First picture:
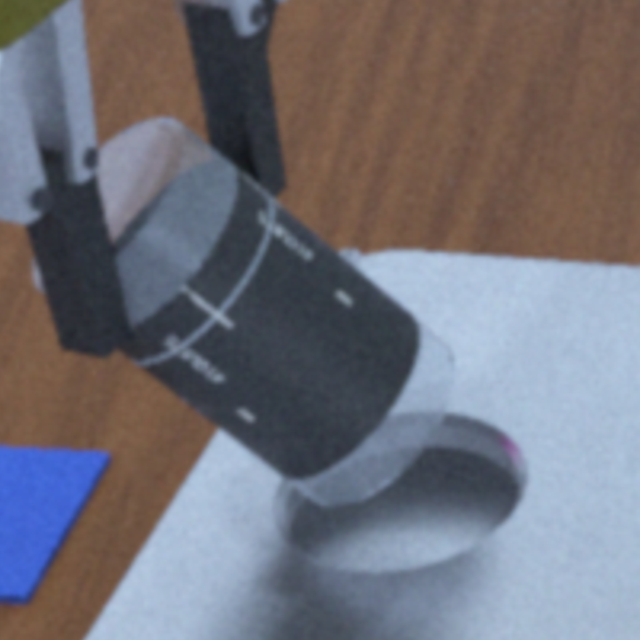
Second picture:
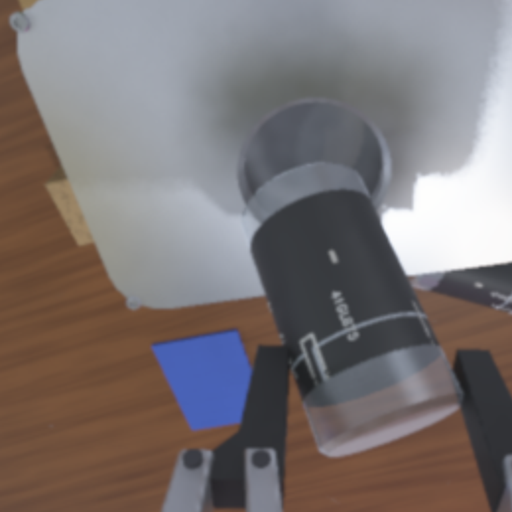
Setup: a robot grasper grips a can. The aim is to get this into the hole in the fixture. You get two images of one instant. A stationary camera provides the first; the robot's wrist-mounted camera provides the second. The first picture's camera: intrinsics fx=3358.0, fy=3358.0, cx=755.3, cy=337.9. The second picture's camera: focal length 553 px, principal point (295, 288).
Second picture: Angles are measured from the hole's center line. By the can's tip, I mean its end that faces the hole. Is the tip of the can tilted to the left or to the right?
The tip is tilted to the left.
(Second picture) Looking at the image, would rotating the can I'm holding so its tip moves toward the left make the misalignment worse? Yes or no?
Yes
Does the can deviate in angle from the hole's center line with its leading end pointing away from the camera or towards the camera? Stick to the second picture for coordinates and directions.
towards
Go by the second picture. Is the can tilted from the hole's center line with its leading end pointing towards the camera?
yes
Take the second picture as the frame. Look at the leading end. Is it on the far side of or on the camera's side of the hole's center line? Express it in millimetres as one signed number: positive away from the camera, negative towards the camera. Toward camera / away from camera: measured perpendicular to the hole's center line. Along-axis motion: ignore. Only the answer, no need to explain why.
4
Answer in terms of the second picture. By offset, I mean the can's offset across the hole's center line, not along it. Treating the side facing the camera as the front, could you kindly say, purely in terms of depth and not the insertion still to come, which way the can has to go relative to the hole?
Toward the front
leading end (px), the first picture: (385, 425)
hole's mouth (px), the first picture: (400, 489)
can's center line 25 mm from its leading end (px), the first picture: (299, 356)
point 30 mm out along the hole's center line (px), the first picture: (376, 372)
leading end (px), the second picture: (300, 202)
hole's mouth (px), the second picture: (314, 176)
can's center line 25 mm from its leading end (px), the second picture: (326, 265)
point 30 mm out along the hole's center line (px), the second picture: (318, 216)
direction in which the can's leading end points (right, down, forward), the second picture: [-0.32, -0.86, 0.40]
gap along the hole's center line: 12 mm
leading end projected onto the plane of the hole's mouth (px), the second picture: (299, 186)
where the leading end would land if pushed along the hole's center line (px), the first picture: (395, 471)
